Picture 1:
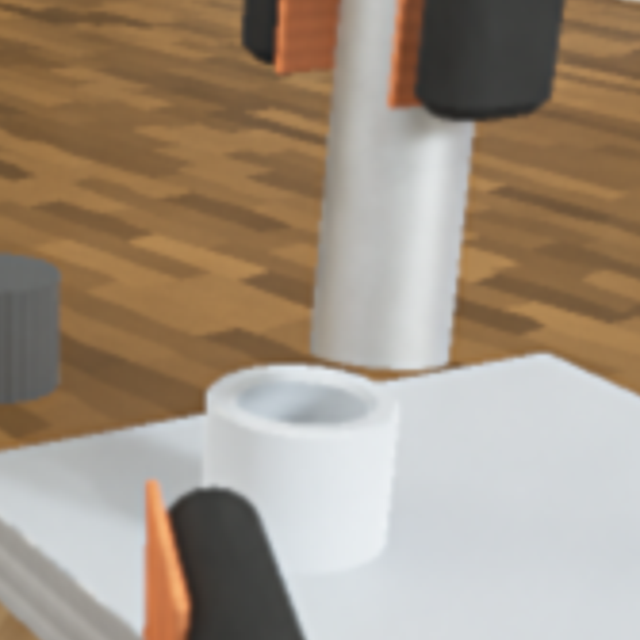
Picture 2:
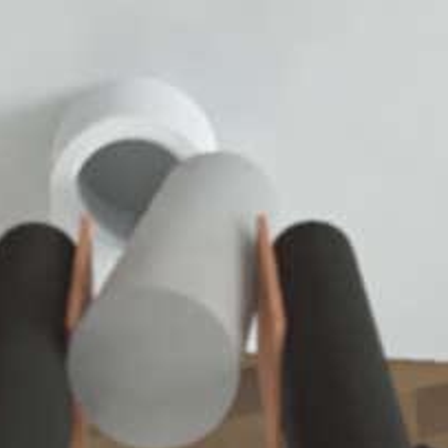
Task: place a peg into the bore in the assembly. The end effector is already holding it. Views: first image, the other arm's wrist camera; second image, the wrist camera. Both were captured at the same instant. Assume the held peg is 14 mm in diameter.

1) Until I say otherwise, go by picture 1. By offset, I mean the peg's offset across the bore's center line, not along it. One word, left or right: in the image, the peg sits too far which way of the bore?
right
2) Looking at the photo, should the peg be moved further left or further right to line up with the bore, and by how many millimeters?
Further left, 7.4 mm
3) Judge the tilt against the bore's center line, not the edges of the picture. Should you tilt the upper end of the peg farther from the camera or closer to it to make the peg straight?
closer
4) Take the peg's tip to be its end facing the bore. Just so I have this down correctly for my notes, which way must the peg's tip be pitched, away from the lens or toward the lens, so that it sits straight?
Away
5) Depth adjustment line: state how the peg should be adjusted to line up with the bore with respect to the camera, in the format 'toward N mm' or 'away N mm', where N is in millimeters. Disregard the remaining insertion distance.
away 6.6 mm
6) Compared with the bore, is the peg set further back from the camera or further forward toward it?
Further forward
